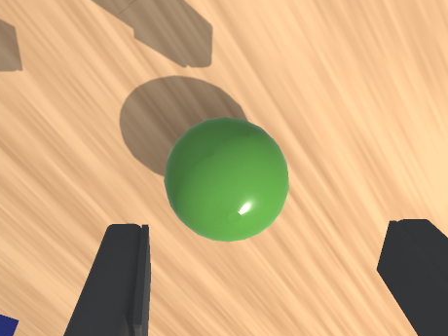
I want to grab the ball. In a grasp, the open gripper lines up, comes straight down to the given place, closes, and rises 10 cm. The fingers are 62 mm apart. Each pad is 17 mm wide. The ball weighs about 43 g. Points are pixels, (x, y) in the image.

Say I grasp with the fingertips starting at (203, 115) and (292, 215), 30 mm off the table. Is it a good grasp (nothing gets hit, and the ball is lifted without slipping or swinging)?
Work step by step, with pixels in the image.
Way in: clear.
The fingers overlap it by 21 mm from their tips.
Width at the pads: 49 mm
Once gripped, the pads press on it about 15° from head-on.
Weight: about 43 g
Center of mass: (225, 177), 12 mm horizontally from the middle of where it's gripped
The pads can hold that.
Answer: Yes.
